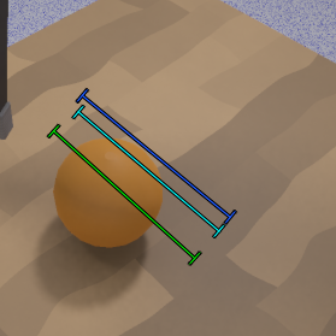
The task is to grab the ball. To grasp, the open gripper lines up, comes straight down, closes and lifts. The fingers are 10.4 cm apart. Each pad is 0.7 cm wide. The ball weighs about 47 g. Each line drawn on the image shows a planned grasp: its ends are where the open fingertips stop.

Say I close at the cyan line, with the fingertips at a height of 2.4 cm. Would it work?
No
